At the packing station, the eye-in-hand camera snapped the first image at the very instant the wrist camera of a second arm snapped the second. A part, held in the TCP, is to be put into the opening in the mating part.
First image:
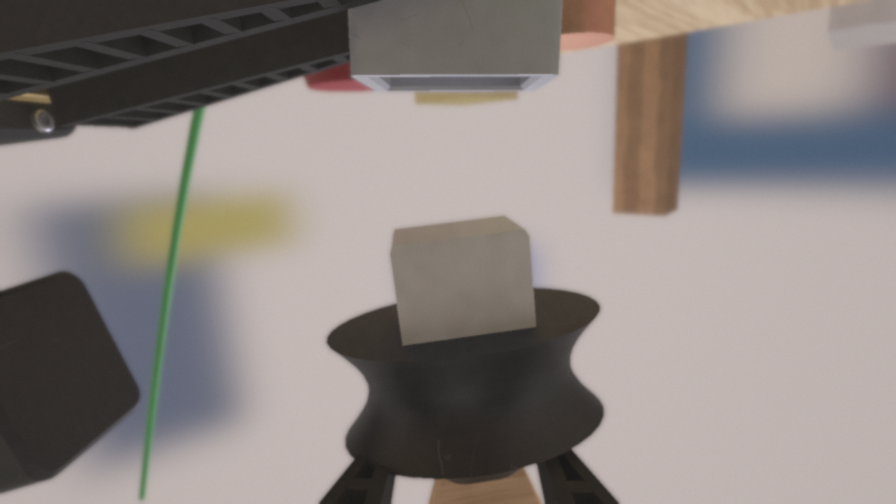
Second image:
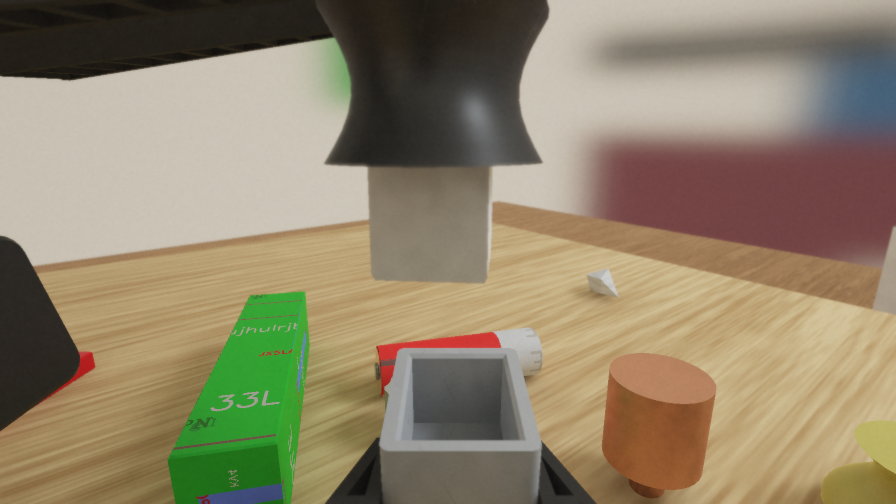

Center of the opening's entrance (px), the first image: [454, 84]
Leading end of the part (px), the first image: [454, 229]
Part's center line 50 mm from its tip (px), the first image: [477, 444]
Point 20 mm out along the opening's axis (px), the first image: [454, 186]
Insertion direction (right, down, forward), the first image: [0.00, -0.97, -0.23]
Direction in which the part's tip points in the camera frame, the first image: [-0.11, -0.97, -0.23]
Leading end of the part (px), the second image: [438, 264]
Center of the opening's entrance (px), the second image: [458, 390]
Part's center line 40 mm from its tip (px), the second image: [437, 41]
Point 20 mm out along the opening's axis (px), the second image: [459, 303]
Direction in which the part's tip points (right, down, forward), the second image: [0.00, 0.98, 0.21]
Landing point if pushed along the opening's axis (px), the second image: [439, 390]
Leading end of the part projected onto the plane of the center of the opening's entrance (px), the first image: [454, 82]

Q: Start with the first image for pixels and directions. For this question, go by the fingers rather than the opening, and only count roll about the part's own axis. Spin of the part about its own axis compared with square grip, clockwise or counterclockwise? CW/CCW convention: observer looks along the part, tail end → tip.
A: Clockwise

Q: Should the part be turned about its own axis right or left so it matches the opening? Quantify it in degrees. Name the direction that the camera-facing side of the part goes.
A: Left, 6°

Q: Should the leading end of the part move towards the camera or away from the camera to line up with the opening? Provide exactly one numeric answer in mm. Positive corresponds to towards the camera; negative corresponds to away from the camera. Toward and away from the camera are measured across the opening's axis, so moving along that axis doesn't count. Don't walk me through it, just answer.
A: -4.0

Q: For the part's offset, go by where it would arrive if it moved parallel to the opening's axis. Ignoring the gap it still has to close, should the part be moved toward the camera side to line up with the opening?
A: No

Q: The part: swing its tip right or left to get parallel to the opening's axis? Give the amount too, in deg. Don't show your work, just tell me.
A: Right, 6°

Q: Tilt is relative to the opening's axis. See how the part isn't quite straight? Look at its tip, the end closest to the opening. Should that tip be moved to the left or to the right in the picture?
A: Right

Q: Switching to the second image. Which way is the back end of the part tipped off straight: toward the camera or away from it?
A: The back end is tipped away from the camera.

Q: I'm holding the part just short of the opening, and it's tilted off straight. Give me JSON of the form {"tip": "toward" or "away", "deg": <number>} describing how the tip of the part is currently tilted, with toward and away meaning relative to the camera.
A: {"tip": "toward", "deg": 6}

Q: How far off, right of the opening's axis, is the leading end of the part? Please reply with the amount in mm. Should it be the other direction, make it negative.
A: -4.0

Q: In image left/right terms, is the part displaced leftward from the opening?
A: Yes
